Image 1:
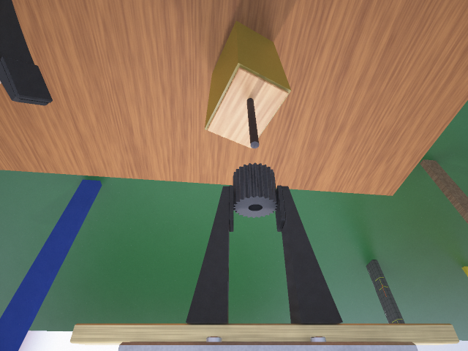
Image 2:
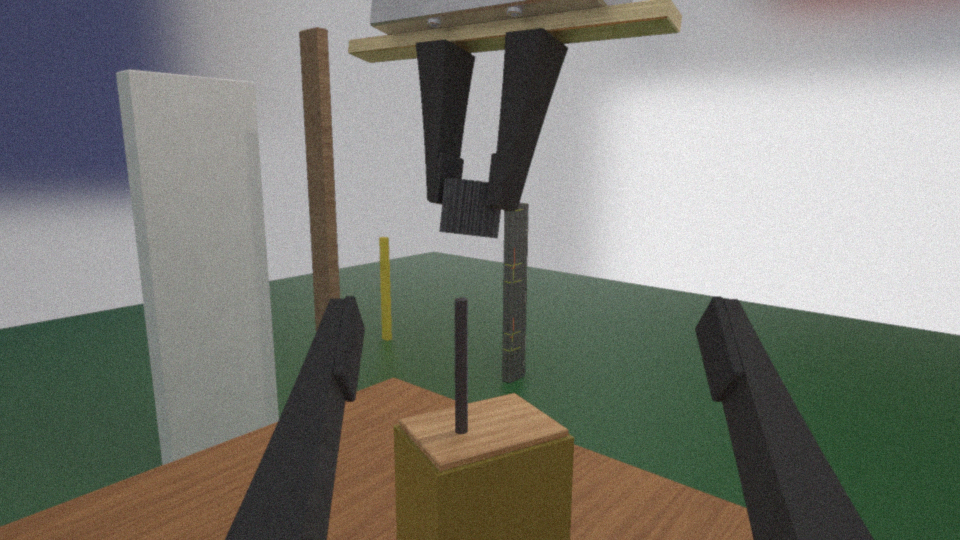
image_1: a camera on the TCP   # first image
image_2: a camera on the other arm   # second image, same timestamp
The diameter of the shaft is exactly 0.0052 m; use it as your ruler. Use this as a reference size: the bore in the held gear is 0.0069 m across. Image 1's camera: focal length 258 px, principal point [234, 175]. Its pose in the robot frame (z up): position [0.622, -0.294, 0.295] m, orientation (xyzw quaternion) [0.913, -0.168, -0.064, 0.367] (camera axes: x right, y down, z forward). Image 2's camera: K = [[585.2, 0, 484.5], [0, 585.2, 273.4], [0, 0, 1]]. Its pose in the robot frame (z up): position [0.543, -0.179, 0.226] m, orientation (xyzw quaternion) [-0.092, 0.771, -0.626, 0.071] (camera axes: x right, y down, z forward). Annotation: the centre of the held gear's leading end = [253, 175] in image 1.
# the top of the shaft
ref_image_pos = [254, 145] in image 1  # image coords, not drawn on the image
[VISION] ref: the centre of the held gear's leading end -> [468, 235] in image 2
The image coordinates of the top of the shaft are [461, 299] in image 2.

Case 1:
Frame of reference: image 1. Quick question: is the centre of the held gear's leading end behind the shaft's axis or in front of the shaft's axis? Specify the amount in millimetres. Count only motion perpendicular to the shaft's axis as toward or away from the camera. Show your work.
Image 1: leading end at [253, 175], shaft at [254, 145]
Image 2: leading end at [468, 235], shaft at [461, 299]
Let g be the gap along the axis, d the offset away from image 1's camera, and s the offset to the right in image 1
s ≈ -2.3 mm
In image 1 it looks 16.1 mm out along the axis: 0.61 g + 0.8 d + 0.01 s = 16.1
In image 2 it looks 23.8 mm out along the axis: 0.97 g + 0.22 d + 0.12 s = 23.8
Solving: g = 24.5 mm, d = 1.5 mm
Answer: behind, 1.5 mm
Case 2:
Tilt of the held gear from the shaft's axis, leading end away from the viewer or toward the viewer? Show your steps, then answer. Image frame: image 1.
Leading end at [253, 175]
10 mm back along its center line: [254, 191]
If it were straight, that would be at [254, 189]
The difference has a component of 2.4 px away from the viewer
At about 1.33 px/mm, that's 2.4 / 1.33 = 1.8 mm
Its rear end leans asin(1.8 / 10) = 10° that way, so its leading end points toward the viewer
Answer: toward
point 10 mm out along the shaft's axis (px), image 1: [255, 155]
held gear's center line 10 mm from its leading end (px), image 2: [471, 208]
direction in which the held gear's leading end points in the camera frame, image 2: [-0.11, 0.99, 0.06]
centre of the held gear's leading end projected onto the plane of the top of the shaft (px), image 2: [468, 299]
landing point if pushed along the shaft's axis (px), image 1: [251, 147]
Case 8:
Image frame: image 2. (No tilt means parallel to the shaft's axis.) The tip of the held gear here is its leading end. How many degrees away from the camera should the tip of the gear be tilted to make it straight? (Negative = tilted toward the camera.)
8°
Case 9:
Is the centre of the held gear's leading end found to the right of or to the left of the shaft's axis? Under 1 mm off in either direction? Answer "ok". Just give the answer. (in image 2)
right
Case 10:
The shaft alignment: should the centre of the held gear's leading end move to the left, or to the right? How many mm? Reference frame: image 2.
left, 2.8 mm
